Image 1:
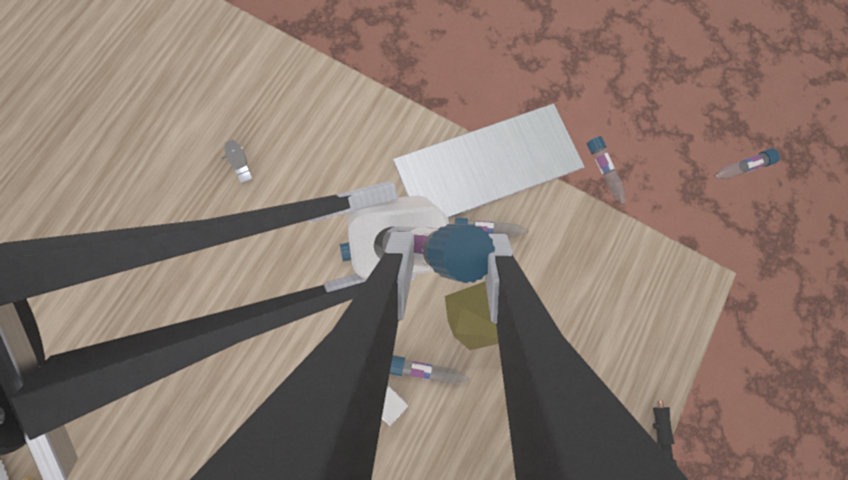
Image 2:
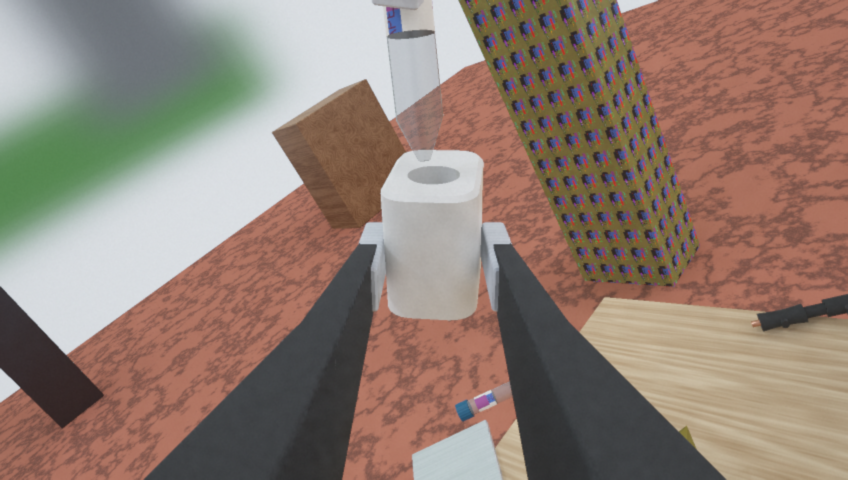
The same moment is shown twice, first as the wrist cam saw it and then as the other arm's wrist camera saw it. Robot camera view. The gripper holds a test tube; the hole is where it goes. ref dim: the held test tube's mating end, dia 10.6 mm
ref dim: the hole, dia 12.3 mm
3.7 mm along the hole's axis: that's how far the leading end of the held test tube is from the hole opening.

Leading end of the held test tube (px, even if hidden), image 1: (389, 242)
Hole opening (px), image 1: (392, 245)
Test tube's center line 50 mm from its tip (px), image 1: (458, 252)
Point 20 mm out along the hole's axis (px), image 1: (398, 259)
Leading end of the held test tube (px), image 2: (424, 161)
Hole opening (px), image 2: (433, 174)
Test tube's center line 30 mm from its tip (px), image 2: (409, 22)
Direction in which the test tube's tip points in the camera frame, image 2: [0.10, 0.98, 0.19]
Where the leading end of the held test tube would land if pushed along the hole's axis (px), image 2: (424, 176)
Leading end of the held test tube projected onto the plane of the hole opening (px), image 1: (388, 240)

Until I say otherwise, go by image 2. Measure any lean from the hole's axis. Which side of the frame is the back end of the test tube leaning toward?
Left

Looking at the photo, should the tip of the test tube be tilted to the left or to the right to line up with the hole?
To the left.

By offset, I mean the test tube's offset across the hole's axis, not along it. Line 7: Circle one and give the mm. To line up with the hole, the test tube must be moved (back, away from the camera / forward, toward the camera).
Back, away from the camera, 1.0 mm

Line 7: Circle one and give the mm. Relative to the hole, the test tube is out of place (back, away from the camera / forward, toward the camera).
Forward, toward the camera, 1.0 mm

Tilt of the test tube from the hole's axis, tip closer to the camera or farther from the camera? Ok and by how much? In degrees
Closer, 16 deg

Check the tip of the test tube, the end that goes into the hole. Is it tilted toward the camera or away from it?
Toward the camera

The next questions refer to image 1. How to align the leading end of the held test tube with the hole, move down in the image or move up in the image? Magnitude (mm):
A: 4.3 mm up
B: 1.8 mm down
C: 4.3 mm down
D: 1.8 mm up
B

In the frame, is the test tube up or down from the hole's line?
It's up from the line in the frame.
